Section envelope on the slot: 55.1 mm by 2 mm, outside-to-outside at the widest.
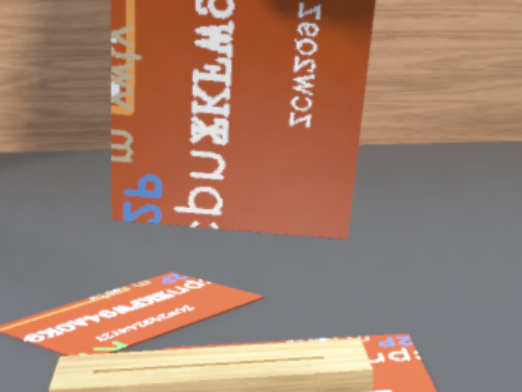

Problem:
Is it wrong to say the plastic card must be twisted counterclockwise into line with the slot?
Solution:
No
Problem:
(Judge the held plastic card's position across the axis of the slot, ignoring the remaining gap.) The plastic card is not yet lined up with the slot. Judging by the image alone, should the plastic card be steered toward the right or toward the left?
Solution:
Toward the left
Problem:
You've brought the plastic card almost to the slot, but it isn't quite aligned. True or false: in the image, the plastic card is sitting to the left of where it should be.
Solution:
False
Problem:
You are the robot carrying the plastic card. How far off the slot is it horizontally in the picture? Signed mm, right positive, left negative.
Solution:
+7 mm
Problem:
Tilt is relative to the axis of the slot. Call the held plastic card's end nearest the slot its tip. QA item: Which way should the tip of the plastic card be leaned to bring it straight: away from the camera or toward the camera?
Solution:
The tip should be leaned 11° toward the camera.
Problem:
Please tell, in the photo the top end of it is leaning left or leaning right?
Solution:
right
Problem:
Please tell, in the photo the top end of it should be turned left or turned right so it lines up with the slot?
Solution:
left
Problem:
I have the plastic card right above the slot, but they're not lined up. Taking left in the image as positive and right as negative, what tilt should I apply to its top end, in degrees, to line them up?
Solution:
6°
